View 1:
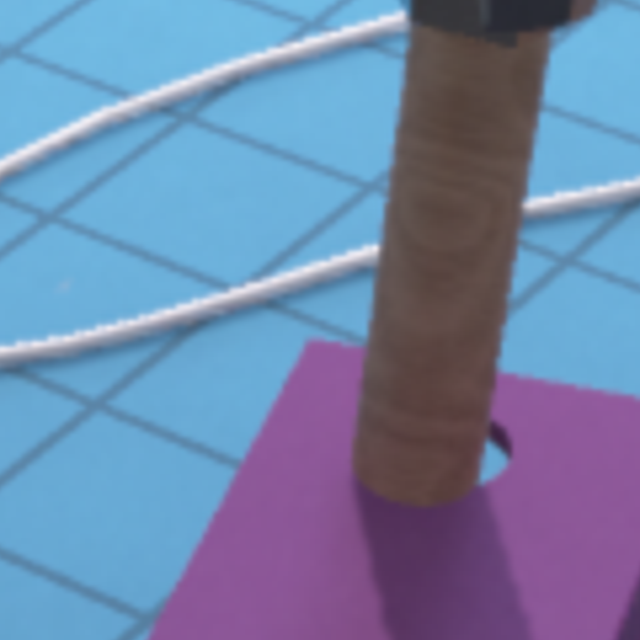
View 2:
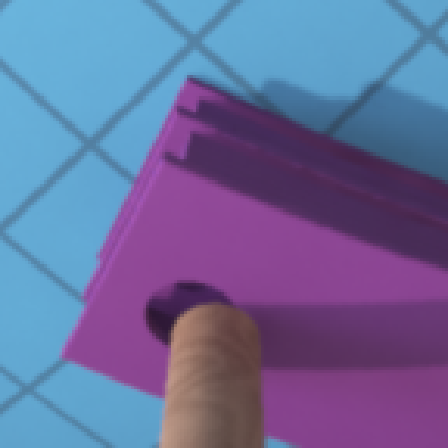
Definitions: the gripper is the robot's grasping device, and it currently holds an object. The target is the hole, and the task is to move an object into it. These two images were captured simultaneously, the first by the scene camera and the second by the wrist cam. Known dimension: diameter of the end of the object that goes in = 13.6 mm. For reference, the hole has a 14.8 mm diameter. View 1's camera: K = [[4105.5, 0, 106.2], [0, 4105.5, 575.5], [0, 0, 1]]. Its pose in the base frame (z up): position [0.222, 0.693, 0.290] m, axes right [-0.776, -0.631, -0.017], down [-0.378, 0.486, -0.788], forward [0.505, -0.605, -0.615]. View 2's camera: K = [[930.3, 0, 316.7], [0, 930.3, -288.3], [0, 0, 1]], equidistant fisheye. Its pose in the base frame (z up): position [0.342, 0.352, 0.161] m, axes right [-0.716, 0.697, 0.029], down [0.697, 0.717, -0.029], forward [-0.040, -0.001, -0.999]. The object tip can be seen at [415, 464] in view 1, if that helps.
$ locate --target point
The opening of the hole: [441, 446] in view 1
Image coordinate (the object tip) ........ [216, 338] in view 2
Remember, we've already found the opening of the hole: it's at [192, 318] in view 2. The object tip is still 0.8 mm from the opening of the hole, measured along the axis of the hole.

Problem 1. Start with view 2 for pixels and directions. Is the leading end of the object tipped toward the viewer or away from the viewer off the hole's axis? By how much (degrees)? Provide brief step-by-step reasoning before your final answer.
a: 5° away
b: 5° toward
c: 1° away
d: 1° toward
Leading end at [216, 338]
20 mm back along its center line: [214, 410]
If it were straight, that would be at [207, 418]
The difference has a component of 8.6 px toward the viewer
At about 4.95 px/mm, that's 8.6 / 4.95 = 1.7 mm
Its rear end leans asin(1.7 / 20) = 5° that way, so its leading end points away from the viewer
Final answer: a
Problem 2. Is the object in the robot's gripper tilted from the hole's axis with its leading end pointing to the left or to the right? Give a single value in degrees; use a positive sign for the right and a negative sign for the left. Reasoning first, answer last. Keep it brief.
Leading end at [216, 338]
20 mm back along its center line: [214, 410]
If it were straight, that would be at [207, 418]
The difference has a component of 5.5 px to the right
At about 7.35 px/mm, that's 5.5 / 7.35 = 0.7 mm
Its rear end leans asin(0.7 / 20) = 2° that way, so its leading end points to the left
Final answer: -2
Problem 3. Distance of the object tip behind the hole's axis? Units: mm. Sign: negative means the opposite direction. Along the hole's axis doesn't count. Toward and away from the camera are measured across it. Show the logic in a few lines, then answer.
View 2: leading end at [216, 338], hole at [192, 318]
View 1: leading end at [415, 464], hole at [441, 446]
Let g be the gap along the axis, d the offset away from view 2's camera, and s the offset to the right in view 2
s ≈ 4.1 mm
In view 2 it looks 2.7 mm out along the axis: 0.59 g + 0.81 d - 0.02 s = 2.7
In view 1 it looks -1.9 mm out along the axis: 0.81 g - 0.03 d - 0.59 s = -1.9
Solving: g = 0.7 mm, d = 2.9 mm
Final answer: 2.9
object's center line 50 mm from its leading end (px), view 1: [477, 56]
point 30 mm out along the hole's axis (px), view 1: [451, 204]
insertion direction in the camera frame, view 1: [0.02, 0.79, 0.62]
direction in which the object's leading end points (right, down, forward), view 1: [-0.07, 0.76, 0.65]
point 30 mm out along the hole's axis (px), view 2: [172, 442]
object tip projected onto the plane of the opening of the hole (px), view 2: [216, 336]
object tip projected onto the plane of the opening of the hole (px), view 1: [415, 470]
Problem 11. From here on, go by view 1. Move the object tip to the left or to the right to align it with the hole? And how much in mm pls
right, 2.6 mm
